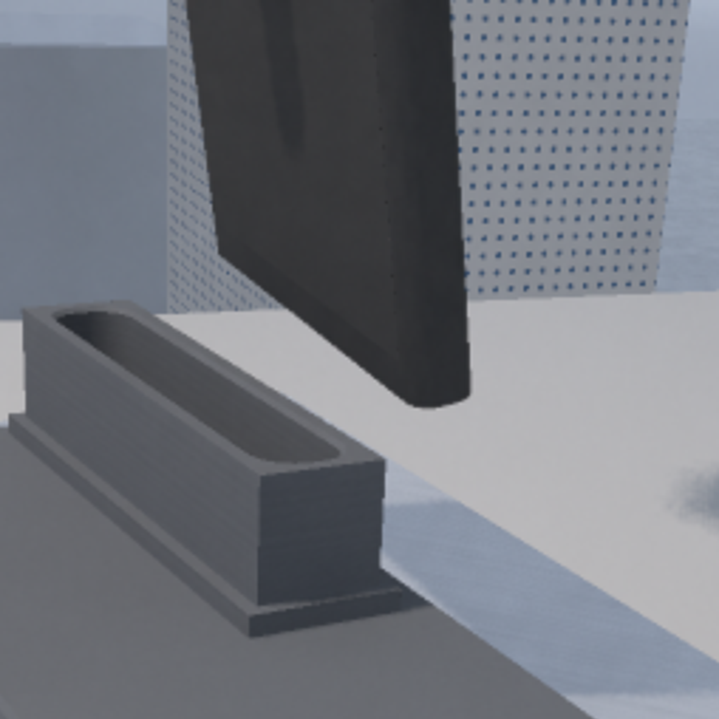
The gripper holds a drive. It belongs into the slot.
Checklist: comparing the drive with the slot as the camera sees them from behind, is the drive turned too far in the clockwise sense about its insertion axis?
Yes
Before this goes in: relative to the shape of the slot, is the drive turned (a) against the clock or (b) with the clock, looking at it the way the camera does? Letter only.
b
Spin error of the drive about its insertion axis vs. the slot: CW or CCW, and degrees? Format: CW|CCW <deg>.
CW 4.8
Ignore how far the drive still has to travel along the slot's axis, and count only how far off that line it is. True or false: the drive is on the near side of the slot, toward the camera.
False
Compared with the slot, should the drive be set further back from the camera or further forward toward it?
Further forward
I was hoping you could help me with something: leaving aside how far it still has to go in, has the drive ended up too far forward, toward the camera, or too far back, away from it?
back
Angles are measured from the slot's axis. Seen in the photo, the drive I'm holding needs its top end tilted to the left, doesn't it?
No
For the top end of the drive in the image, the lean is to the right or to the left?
left
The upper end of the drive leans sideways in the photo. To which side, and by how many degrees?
Left, 7.8°
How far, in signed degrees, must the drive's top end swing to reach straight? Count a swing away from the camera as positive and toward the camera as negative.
+6.4°
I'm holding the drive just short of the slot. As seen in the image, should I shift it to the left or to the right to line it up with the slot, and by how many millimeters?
To the left, 19.1 mm
